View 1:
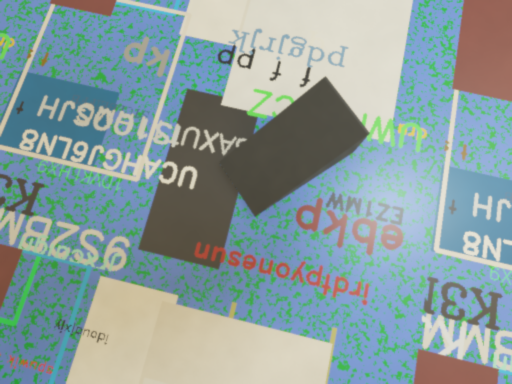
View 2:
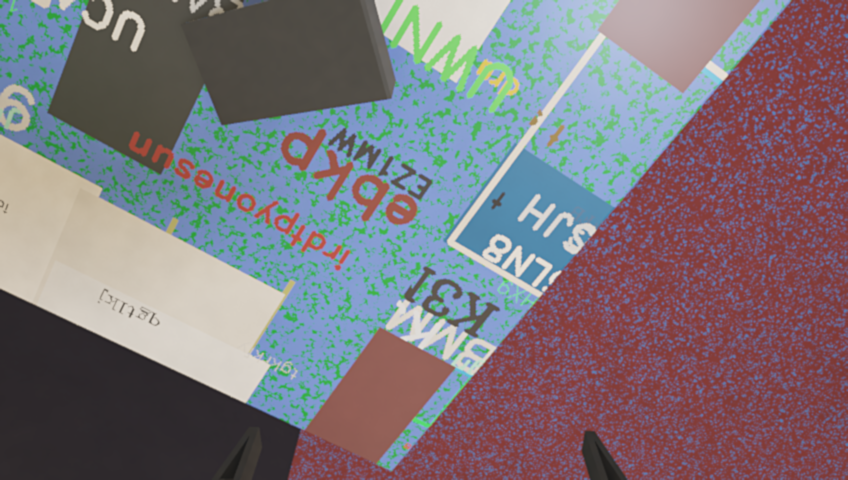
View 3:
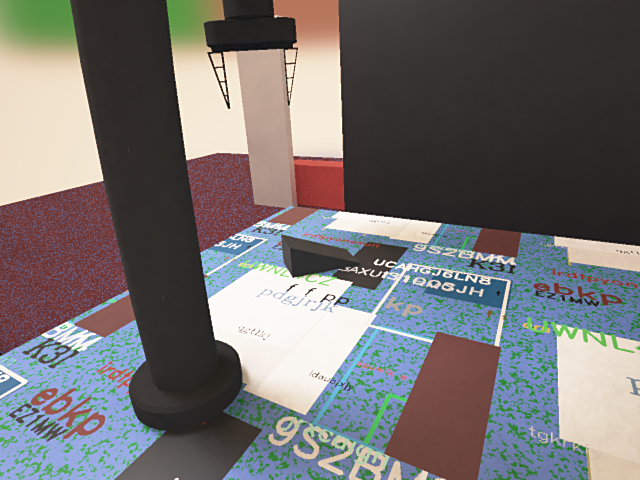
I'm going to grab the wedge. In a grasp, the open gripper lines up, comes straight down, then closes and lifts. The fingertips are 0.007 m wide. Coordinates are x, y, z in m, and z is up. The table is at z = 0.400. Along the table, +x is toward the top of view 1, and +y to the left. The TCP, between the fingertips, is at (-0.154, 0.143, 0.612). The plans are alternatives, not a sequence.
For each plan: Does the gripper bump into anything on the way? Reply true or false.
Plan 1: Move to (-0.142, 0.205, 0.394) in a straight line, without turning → true
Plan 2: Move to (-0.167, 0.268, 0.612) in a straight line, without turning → false
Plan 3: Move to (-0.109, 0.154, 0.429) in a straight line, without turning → true
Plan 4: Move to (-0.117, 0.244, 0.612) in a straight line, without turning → false
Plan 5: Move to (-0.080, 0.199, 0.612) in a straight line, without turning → false
